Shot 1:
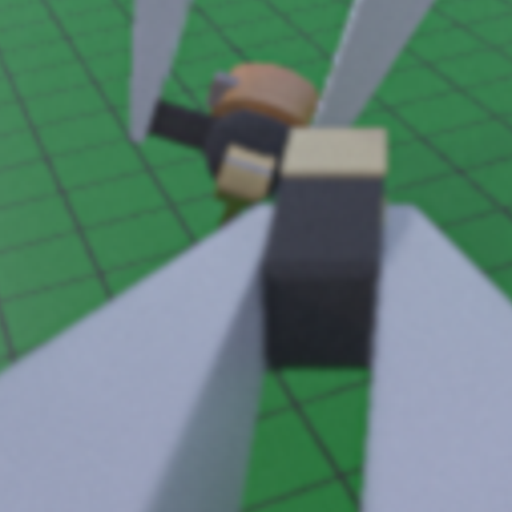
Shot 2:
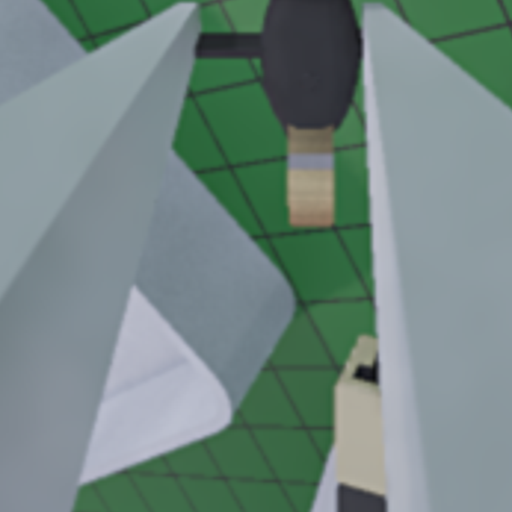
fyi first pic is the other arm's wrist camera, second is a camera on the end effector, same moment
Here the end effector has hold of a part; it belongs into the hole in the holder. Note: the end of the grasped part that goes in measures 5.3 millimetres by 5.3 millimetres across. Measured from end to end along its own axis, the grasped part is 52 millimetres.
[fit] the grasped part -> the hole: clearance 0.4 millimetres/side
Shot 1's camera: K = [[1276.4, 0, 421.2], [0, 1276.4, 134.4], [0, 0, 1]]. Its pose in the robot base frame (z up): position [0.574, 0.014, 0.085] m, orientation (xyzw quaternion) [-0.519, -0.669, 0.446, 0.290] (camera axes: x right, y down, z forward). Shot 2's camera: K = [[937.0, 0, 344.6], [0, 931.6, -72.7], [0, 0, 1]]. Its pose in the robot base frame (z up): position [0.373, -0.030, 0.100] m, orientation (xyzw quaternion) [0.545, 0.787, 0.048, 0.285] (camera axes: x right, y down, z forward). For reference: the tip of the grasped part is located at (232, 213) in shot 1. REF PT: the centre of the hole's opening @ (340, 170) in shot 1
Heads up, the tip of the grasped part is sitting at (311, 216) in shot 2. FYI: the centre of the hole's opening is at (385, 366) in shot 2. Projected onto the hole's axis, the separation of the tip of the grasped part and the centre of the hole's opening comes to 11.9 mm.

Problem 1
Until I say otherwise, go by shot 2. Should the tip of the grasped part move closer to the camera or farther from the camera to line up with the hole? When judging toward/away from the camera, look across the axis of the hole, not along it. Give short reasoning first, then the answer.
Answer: Shot 2: tip at (311, 216), hole at (385, 366)
Shot 1: tip at (232, 213), hole at (340, 170)
Let g be the gap along the axis, d the offset away from shot 2's camera, and s the offset to the right in shot 2
s ≈ -9.0 mm
In shot 2 it looks 16.8 mm out along the axis: 0.76 g + 0.65 d + 0.03 s = 16.8
In shot 1 it looks -6.1 mm out along the axis: 0.32 g - 0.93 d - 0.18 s = -6.1
Solving: g = 11.9 mm, d = 12.4 mm
Answer: Closer

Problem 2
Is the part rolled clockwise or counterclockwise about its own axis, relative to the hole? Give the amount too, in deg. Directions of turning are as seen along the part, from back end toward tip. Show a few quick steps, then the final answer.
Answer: Across its tip, its midline runs from (294, 216) to (329, 216)
Matched to the hole, that would run from (295, 213) to (328, 219)
So it's rolled about 19° counterclockwise
Answer: Counterclockwise, 19 degrees

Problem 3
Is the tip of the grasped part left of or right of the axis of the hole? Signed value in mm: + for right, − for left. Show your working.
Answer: Tip at (311, 216), hole at (385, 366)
Gap along the axis ≈ 11.9 mm
Pushed straight in, it lands at (312, 297)
Its miss has a component of 73.4 px left
Scale that way ≈ 8.12 px/mm
Offset = 73.4 / 8.12 = 9.0 mm
Answer: -9.0
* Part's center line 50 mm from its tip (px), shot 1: (272, 96)
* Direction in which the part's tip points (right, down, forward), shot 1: [0.02, 0.29, -0.96]
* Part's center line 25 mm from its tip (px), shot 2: (310, 32)
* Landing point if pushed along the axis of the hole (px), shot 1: (218, 254)
